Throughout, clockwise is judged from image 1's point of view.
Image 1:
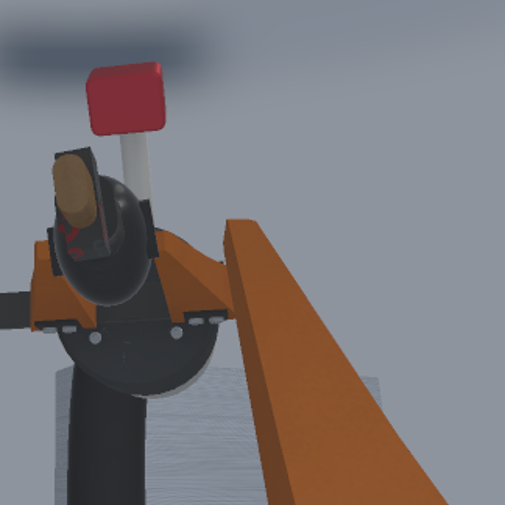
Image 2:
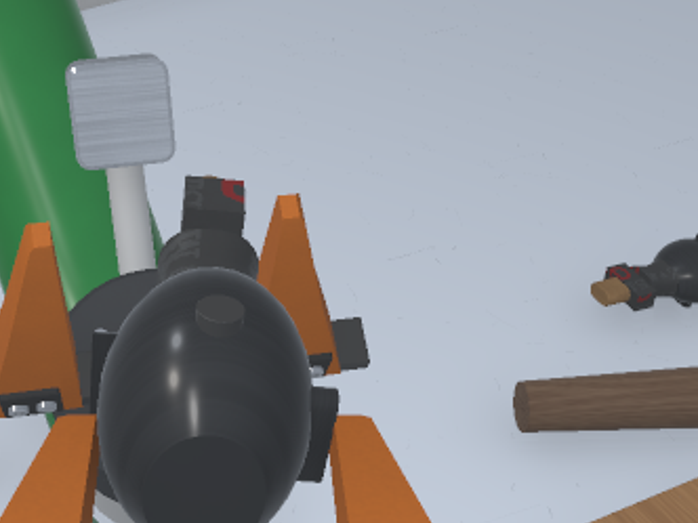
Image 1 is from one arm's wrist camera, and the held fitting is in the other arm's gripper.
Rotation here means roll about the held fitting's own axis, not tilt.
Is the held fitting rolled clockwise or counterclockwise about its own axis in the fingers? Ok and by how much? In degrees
Counterclockwise, 6°
